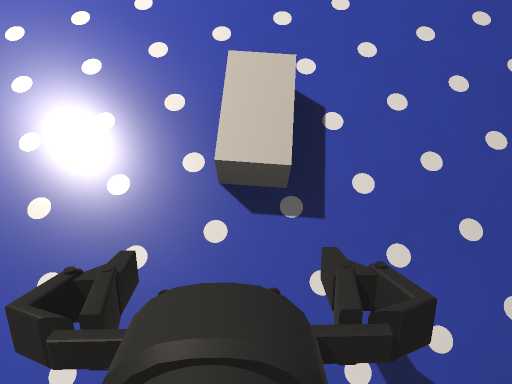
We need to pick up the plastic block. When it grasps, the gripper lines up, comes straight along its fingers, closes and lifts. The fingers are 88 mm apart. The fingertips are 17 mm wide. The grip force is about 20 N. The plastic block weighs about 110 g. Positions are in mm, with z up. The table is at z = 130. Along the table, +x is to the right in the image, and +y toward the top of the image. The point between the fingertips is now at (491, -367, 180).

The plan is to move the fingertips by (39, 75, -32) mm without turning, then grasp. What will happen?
A finger hits the plastic block on the way in.

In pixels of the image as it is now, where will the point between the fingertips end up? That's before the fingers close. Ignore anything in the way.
(296, 156)

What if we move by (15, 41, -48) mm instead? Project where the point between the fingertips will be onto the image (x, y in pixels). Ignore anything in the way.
(258, 215)

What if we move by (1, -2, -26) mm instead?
(234, 279)

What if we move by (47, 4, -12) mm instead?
(323, 263)

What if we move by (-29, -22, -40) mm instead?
(179, 320)

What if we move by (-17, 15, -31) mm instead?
(203, 249)
